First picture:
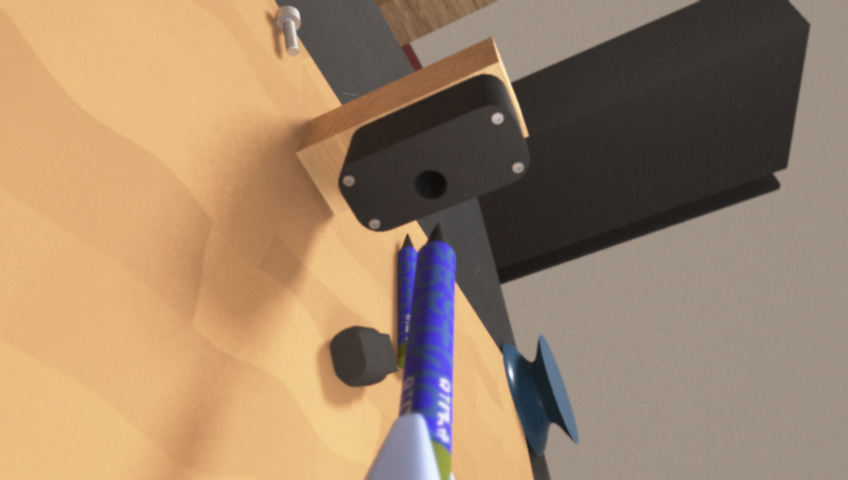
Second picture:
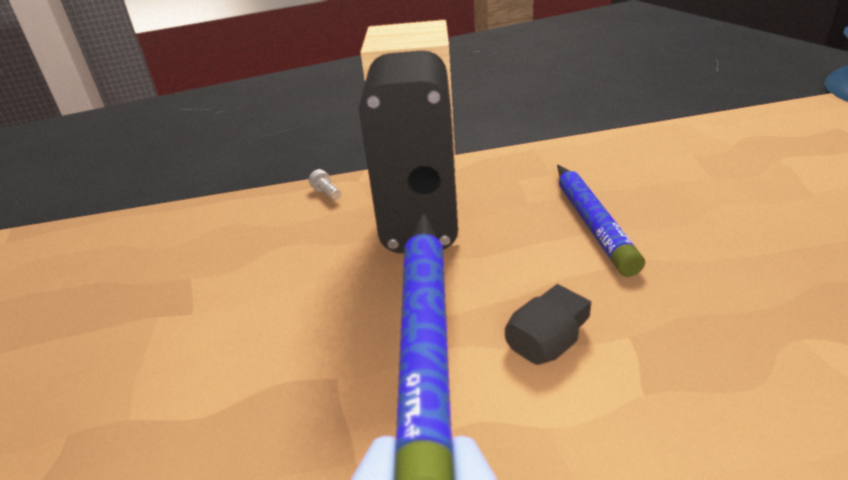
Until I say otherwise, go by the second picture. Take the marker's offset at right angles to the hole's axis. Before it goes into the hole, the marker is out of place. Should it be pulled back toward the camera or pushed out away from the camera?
Pushed out
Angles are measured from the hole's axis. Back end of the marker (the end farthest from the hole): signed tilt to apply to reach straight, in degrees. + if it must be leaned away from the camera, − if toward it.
-2°
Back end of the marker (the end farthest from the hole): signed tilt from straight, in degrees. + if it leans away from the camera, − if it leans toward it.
2°
